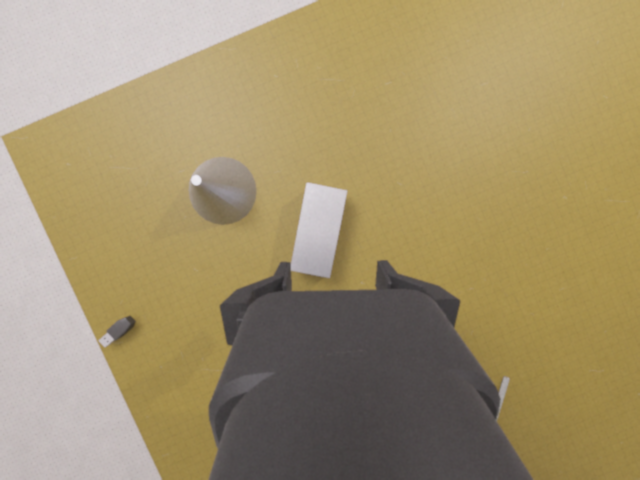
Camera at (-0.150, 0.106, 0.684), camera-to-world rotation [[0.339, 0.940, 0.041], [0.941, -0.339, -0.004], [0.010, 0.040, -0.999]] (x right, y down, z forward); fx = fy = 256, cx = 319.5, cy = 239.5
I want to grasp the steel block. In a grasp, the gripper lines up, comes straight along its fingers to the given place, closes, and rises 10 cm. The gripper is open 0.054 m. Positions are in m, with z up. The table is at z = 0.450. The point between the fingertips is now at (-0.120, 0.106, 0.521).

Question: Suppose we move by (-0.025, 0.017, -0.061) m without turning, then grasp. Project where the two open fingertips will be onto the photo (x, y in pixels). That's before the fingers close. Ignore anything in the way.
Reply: (307, 229) and (368, 228)

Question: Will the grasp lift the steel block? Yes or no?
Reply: No
